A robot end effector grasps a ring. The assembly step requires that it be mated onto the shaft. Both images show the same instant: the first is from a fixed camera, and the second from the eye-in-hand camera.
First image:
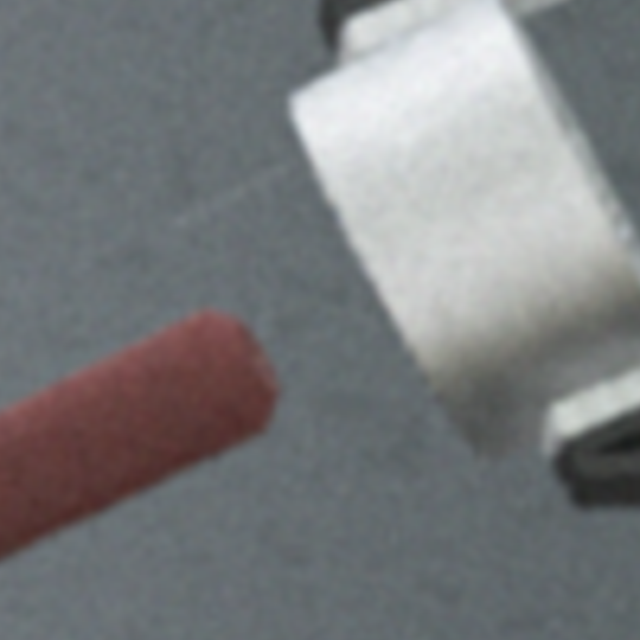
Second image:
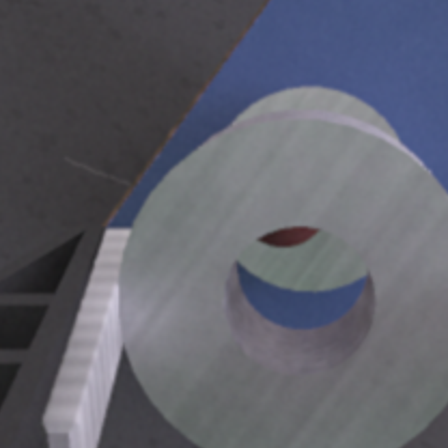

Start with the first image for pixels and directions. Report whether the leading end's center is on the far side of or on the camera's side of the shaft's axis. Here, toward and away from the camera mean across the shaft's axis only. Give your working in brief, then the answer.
Leading end at (388, 282), shaft at (259, 358)
Gap along the axis ≈ 8.2 mm
Pushed straight on, it lands at (270, 340)
Its miss has a component of 17.8 px away from the camera
Scale that way ≈ 3.12 px/mm
Offset = 17.8 / 3.12 = 5.7 mm
Answer: Far side
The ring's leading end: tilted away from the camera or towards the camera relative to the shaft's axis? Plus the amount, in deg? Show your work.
If it were straight, the ring would be seen about 80° from end-on
It's seen about 86° from end-on
Its rear end leans 86 - 80 = 6° away from the camera, so its leading end points towards the camera
Answer: Towards, 6 deg
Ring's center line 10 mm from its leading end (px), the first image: (533, 207)
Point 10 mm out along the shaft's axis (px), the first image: (404, 287)
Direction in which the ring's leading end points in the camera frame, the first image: [-0.83, 0.45, 0.32]
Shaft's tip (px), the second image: (281, 201)
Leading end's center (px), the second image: (302, 266)
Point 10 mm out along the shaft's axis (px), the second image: (271, 205)
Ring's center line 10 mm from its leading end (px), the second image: (300, 290)
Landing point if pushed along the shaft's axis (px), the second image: (307, 258)
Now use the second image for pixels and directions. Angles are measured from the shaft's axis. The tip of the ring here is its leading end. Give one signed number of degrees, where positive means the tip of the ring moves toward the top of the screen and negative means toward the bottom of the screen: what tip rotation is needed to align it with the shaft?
-5
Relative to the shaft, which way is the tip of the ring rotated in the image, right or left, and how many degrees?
Left, 3 degrees
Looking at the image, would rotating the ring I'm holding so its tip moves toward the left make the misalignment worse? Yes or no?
Yes
